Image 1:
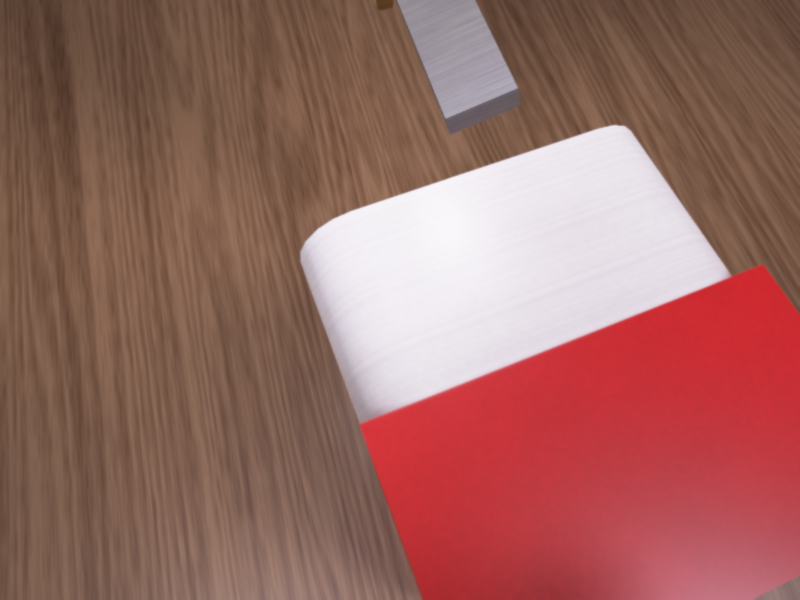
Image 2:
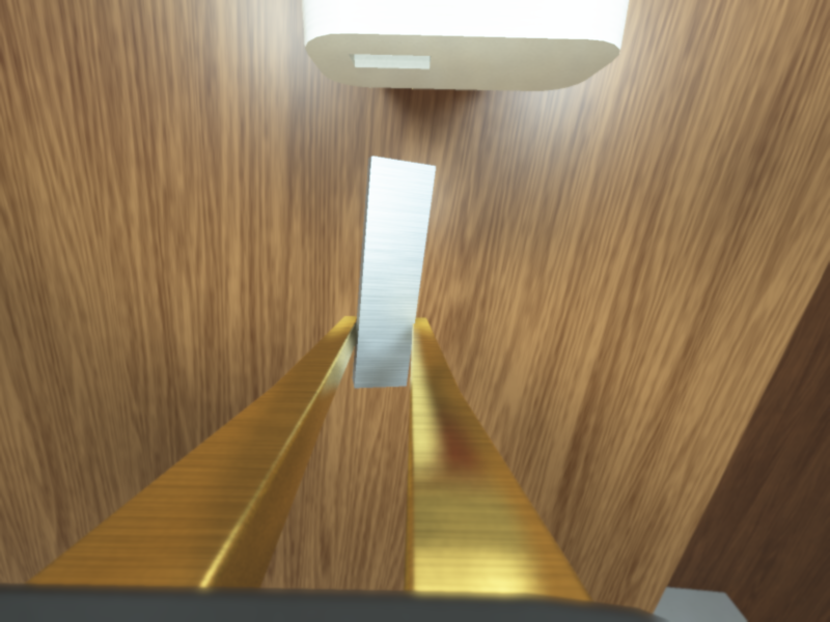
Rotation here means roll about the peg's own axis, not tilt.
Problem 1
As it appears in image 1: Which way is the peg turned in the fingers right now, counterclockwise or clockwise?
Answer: Counterclockwise
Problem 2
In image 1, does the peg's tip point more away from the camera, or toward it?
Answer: Toward
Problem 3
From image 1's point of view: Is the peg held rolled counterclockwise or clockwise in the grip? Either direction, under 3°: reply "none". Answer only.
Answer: Counterclockwise
